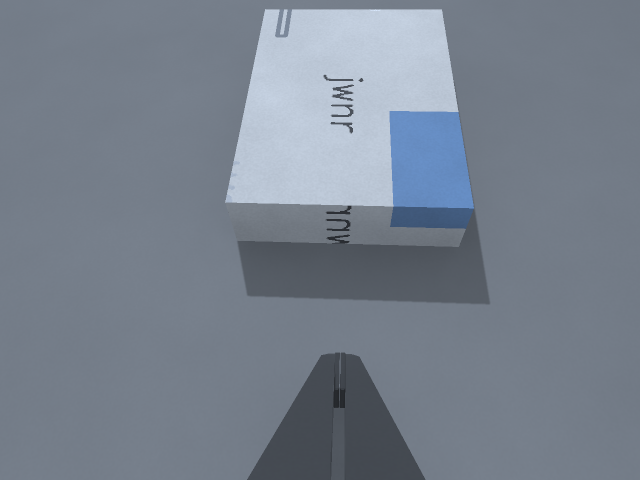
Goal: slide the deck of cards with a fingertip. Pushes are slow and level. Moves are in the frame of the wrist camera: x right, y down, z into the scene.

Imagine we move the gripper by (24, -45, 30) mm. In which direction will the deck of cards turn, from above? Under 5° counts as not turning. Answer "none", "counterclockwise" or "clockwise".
counterclockwise

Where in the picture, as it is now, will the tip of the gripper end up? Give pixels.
(411, 195)

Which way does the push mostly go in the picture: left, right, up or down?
up

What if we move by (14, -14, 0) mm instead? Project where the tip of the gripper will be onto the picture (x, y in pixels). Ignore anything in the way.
(393, 305)
